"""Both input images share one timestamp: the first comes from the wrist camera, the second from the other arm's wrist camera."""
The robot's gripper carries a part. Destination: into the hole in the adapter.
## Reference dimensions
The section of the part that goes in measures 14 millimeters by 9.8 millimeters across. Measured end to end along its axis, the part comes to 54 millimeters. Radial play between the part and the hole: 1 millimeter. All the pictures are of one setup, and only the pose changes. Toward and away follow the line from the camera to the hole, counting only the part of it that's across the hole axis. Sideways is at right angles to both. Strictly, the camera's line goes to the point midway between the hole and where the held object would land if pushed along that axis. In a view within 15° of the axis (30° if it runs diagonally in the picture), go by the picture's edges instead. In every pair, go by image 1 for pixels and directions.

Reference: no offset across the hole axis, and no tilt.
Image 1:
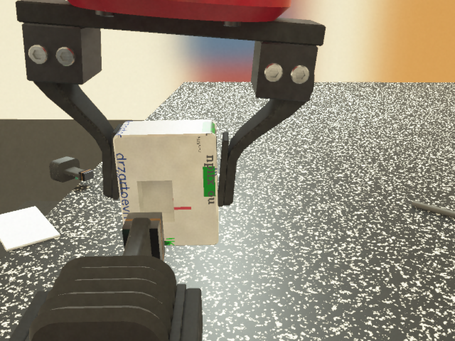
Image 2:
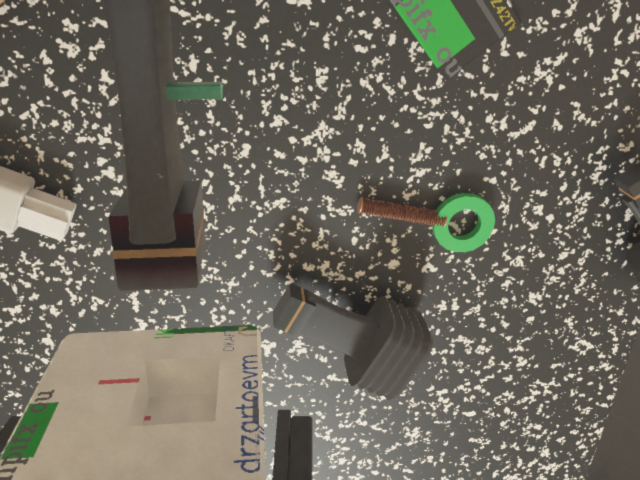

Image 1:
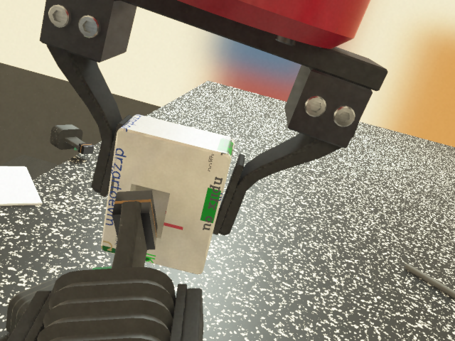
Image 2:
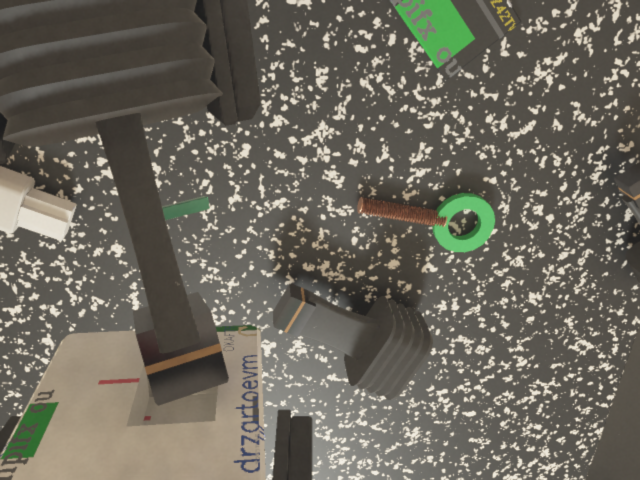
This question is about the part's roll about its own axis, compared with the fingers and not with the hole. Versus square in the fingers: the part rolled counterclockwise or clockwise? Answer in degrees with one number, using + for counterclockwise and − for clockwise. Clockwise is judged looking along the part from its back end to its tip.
0

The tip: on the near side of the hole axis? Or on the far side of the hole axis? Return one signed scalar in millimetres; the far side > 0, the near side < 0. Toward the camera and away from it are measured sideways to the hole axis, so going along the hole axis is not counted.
-2

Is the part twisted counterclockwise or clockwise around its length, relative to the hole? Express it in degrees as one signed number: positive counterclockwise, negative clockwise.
+14
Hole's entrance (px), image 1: (146, 211)

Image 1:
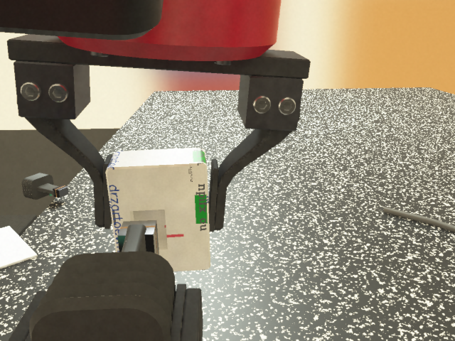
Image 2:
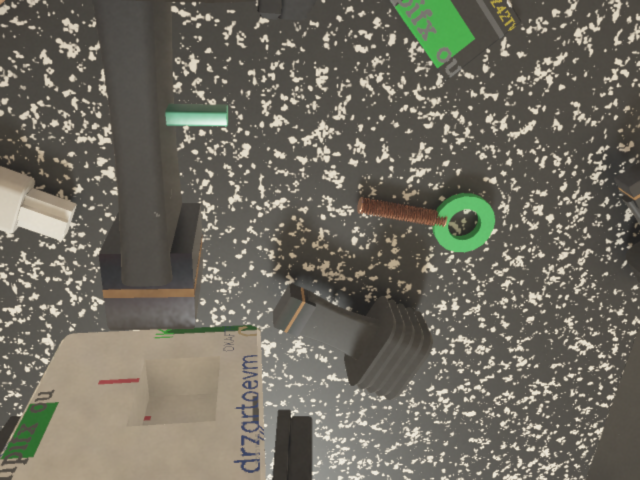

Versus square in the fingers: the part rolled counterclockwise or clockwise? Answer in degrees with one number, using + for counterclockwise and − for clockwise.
0

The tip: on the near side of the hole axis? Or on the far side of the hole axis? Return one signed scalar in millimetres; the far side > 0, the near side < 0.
-7

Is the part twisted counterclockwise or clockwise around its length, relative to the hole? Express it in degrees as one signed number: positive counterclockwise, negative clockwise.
0
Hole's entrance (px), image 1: (149, 230)

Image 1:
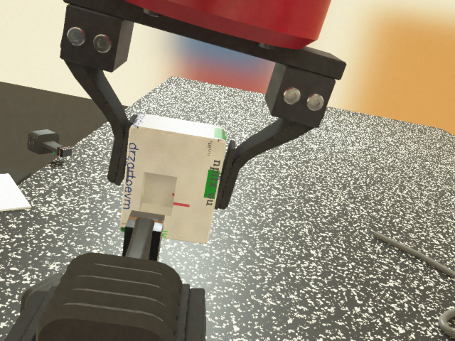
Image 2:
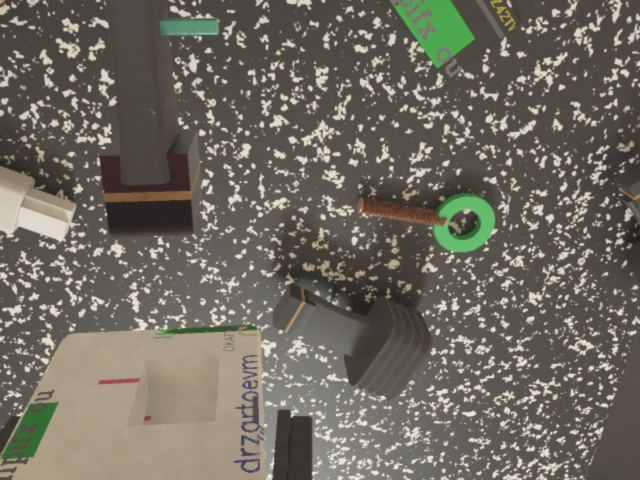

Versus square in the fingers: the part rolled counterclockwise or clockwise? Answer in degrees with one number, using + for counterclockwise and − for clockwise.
-11

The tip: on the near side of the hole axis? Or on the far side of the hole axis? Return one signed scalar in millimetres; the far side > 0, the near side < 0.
-1

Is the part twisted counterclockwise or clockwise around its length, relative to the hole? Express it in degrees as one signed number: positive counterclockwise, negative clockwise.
0
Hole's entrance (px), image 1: (157, 194)
